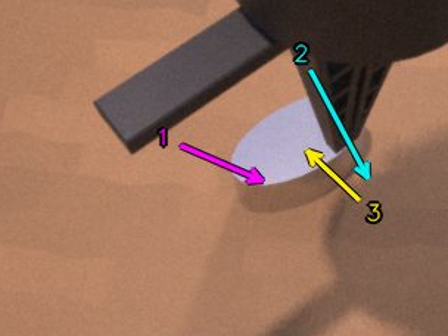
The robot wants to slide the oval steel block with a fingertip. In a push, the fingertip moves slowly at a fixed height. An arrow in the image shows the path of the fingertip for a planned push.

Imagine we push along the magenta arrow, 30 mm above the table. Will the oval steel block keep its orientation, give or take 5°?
No
